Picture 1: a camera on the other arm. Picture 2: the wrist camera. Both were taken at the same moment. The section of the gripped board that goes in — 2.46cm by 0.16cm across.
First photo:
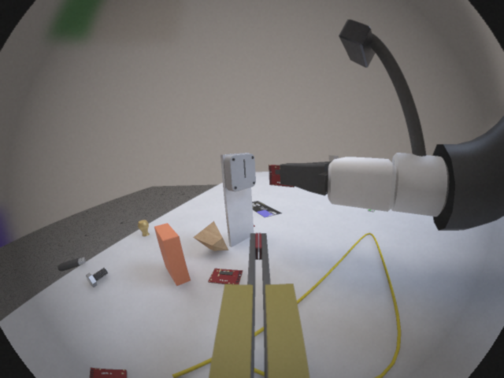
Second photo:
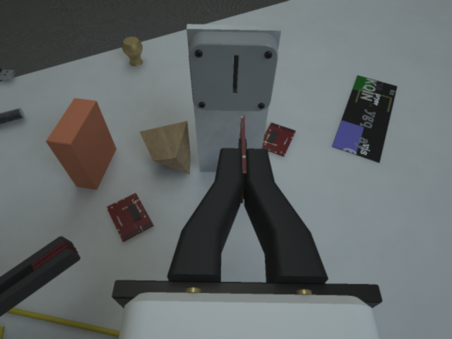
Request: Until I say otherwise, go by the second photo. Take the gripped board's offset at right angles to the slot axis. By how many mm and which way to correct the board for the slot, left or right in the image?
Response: 2.8 mm left
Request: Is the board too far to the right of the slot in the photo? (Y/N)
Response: Y
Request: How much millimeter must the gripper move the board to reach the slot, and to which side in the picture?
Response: 2.8 mm to the left
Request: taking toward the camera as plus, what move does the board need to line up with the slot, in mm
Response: +6.9 mm
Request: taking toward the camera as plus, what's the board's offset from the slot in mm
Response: -6.9 mm
